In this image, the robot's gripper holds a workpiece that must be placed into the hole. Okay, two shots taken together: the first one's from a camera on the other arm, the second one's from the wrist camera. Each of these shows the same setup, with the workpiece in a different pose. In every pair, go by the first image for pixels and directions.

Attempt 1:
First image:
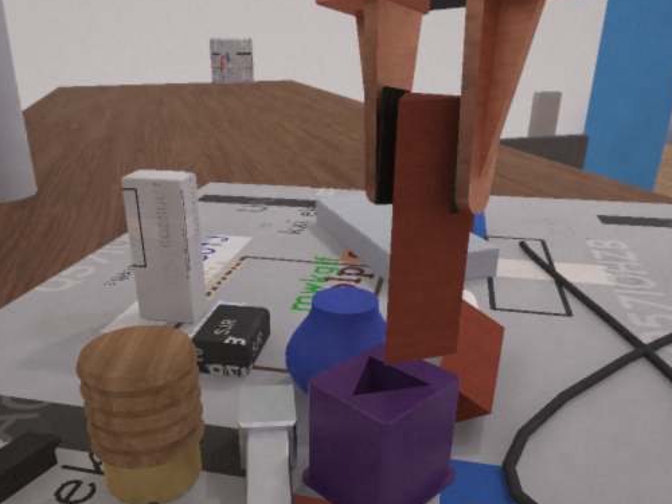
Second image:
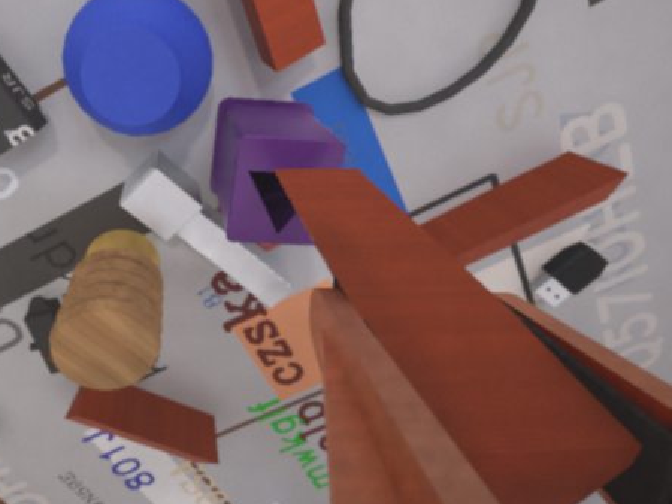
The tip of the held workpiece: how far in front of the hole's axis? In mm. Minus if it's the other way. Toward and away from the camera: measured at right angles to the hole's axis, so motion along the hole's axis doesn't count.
-2
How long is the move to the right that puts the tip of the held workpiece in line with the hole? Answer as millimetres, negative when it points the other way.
-6
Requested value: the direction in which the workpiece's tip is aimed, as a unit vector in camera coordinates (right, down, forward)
[0.01, 0.91, 0.42]

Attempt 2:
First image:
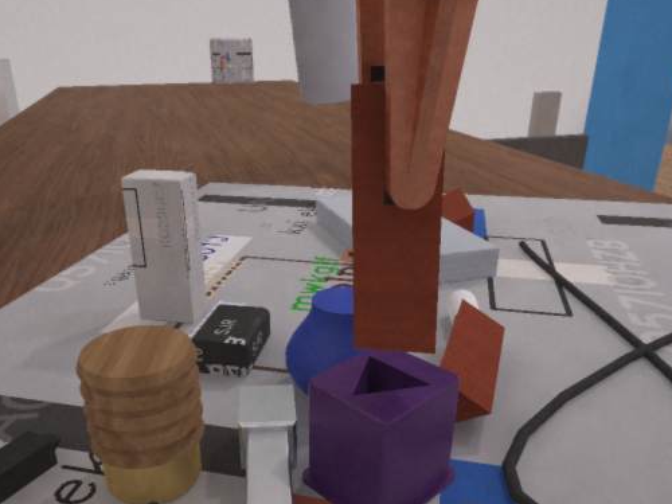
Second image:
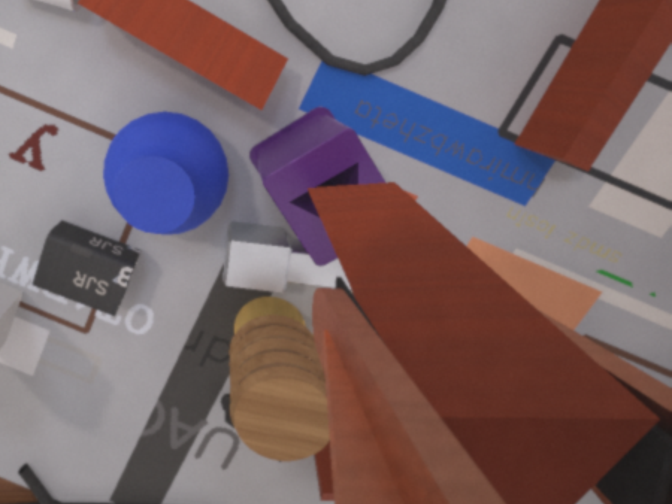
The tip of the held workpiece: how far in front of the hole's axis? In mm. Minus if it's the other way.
0
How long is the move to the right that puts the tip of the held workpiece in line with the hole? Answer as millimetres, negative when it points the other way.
-3
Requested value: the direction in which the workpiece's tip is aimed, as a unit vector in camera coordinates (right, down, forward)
[0.04, 0.92, 0.38]

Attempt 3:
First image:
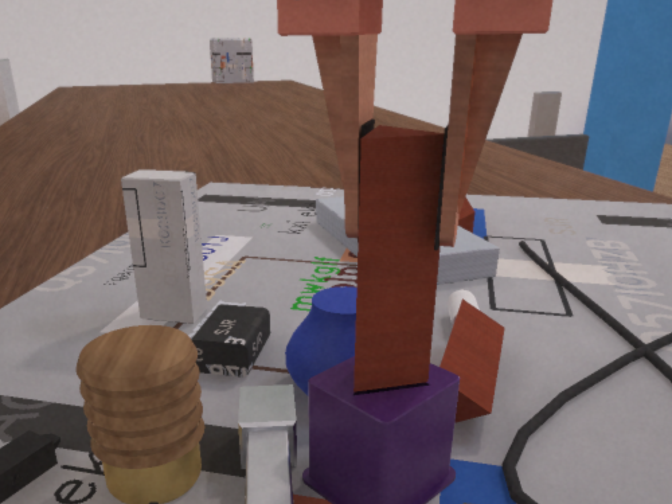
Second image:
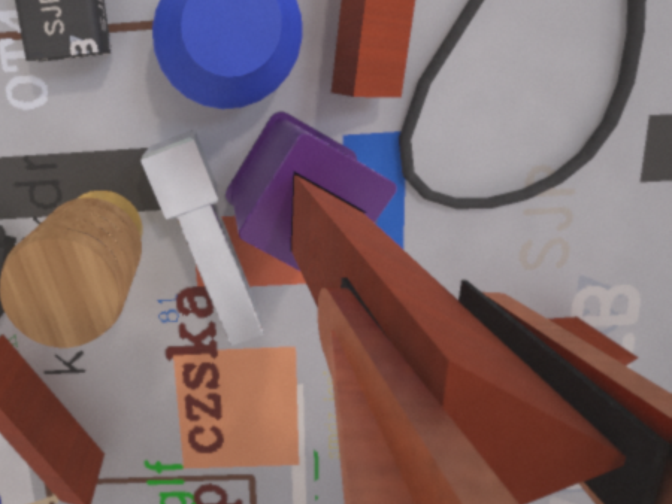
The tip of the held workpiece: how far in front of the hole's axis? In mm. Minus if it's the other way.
0
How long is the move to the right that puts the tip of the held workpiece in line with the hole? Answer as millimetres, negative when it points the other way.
0
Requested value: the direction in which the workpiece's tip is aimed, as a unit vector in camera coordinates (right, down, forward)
[0.01, 0.91, 0.42]

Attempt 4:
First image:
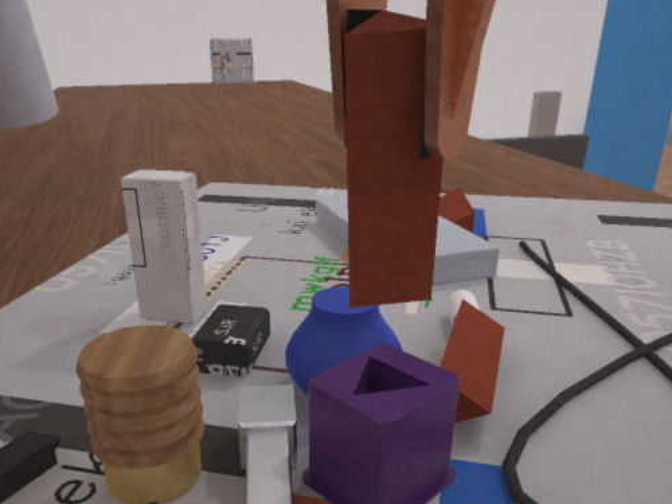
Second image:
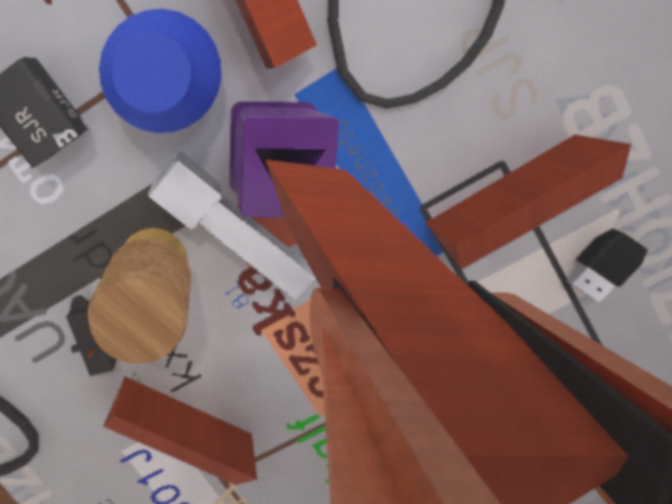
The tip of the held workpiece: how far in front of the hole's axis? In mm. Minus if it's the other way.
-3
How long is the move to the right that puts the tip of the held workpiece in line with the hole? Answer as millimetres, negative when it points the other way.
1
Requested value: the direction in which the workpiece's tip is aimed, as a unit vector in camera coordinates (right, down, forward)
[0.06, 0.79, 0.62]

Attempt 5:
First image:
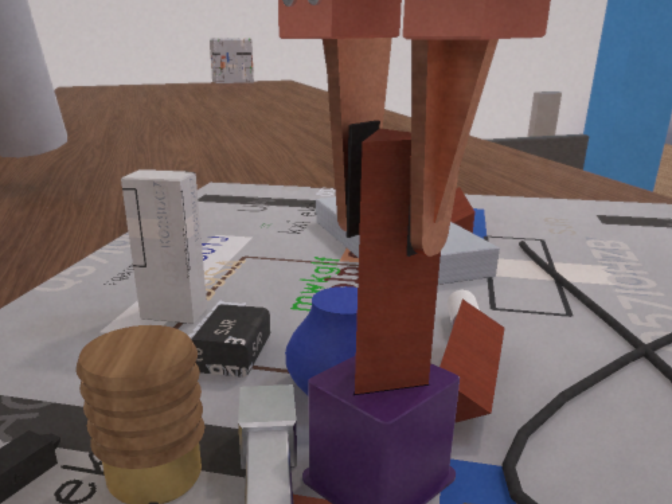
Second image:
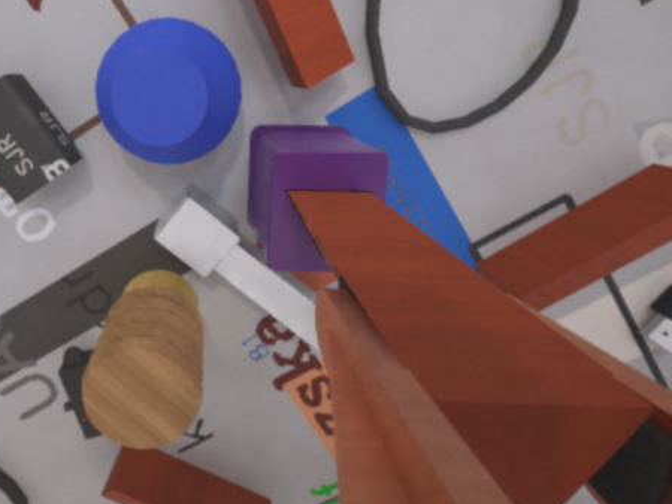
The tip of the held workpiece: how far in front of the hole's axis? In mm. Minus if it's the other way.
0
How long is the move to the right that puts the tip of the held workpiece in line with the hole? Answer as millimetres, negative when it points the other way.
0
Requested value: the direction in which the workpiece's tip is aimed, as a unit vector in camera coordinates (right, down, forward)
[0.01, 0.91, 0.42]

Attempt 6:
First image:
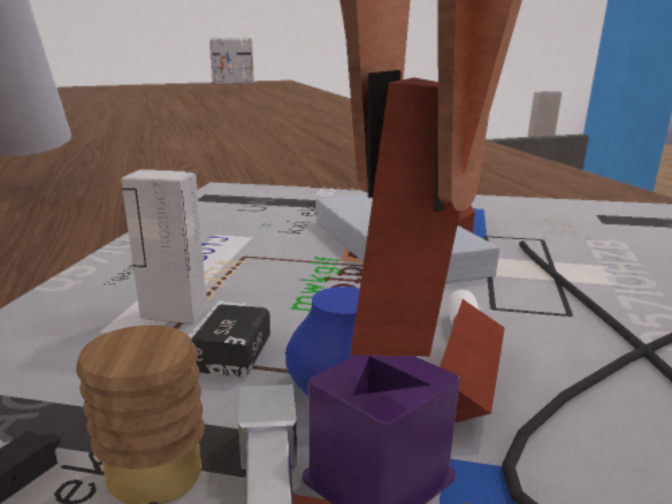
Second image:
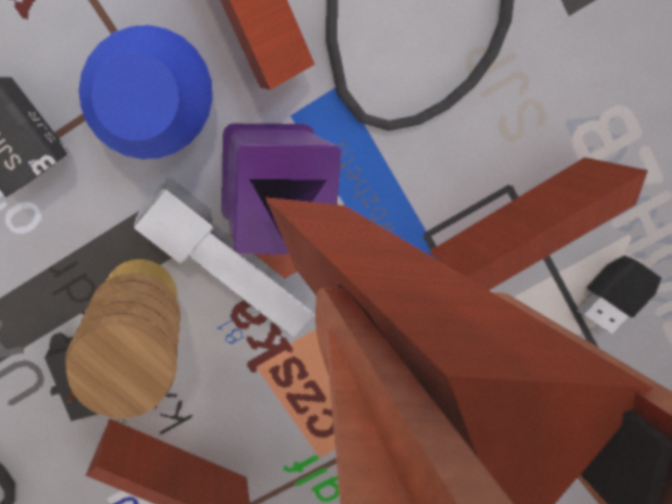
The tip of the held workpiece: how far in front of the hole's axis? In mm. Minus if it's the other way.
3
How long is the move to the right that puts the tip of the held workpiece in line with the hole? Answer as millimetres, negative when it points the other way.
0
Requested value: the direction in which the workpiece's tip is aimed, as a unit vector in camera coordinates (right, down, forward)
[-0.09, 0.89, 0.44]
